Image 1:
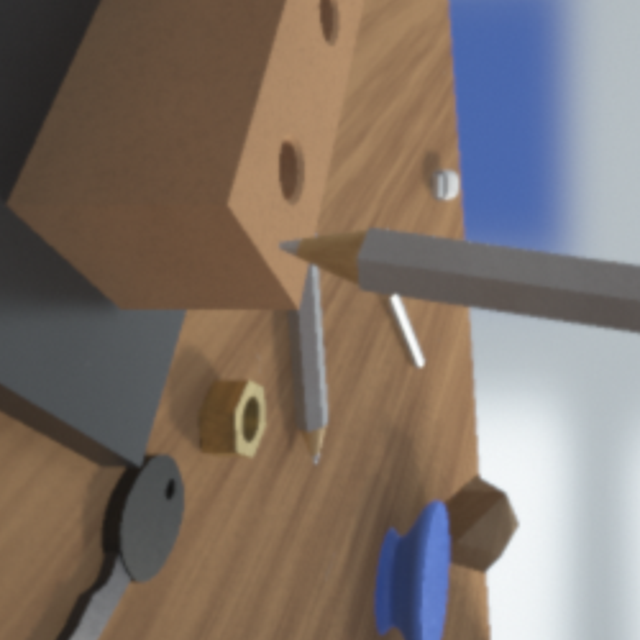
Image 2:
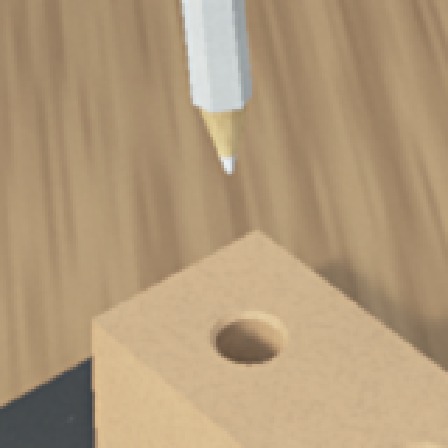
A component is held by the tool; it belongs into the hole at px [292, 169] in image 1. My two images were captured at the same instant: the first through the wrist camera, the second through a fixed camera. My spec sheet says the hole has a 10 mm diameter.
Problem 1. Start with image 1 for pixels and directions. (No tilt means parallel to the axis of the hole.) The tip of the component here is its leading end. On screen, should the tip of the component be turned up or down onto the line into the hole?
down

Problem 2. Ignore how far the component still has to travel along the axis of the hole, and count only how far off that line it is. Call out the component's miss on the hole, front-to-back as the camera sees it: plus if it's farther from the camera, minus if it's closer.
-26.8 mm

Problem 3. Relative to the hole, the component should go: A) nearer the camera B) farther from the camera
B

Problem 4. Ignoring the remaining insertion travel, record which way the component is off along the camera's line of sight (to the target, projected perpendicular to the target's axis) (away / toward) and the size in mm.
Toward, 26.8 mm

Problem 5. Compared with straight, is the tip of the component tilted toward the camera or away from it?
The tip is tilted 7° away from the camera.

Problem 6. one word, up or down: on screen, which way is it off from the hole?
down

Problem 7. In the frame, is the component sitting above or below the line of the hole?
Below
